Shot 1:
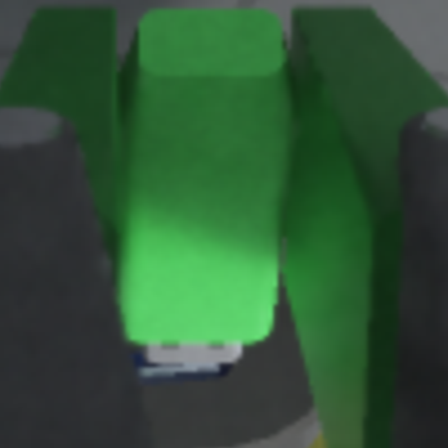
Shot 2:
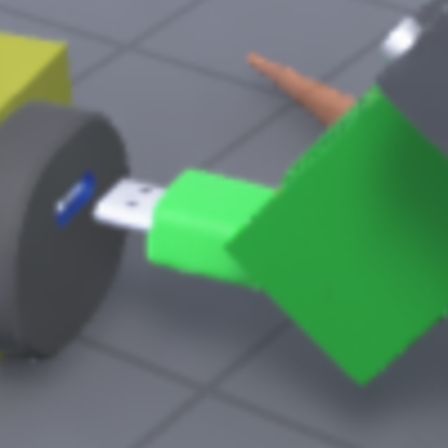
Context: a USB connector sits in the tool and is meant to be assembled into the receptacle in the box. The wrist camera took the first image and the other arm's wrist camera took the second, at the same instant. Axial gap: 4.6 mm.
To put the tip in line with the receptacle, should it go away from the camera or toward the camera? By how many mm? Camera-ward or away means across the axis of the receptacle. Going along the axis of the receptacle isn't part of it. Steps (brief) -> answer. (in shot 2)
Shot 2: tip at (109, 200), receptacle at (75, 199)
Shot 1: tip at (191, 350), receptacle at (180, 364)
Let g be the gap along the axis, d the offset away from shot 2's camera, and s the offset downward in shot 2
s ≈ -0.6 mm
In shot 2 it looks 3.8 mm out along the axis: 0.9 g + 0.43 d = 3.8
In shot 1 it looks 0.7 mm across the axis (right is positive): -0.96 d + 0.27 s = 0.7
Solving: g = 4.7 mm, d = -0.9 mm
Answer: away, 0.9 mm

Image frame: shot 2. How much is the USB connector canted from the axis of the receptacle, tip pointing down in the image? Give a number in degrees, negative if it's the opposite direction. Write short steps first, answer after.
Tip at (109, 200)
10 mm back along its center line: (193, 221)
If it were straight, that would be at (192, 216)
The difference has a component of 4.5 px down in the image
At about 9.27 px/mm, that's 4.5 / 9.27 = 0.5 mm
Its back end leans asin(0.5 / 10) = 3° that way, so its tip points up in the image
Answer: -3

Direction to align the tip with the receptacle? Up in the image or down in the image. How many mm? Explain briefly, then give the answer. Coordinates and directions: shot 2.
Tip at (109, 200), receptacle at (75, 199)
Gap along the axis ≈ 4.6 mm
Pushed straight in, it lands at (72, 193)
Its miss has a component of 5.1 px up in the image
Scale that way ≈ 9.06 px/mm
Offset = 5.1 / 9.06 = 0.6 mm
Answer: down, 0.6 mm

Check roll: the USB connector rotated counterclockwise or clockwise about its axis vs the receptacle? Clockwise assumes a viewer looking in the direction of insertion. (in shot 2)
clockwise

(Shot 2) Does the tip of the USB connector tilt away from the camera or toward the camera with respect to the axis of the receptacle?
toward
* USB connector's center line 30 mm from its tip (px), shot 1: (205, 129)
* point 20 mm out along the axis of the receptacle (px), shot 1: (203, 251)
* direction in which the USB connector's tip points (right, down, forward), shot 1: [-0.01, 0.57, 0.82]
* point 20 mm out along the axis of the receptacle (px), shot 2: (239, 230)
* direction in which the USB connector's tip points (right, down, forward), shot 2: [-0.92, -0.18, 0.35]
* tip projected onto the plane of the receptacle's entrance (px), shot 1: (186, 374)
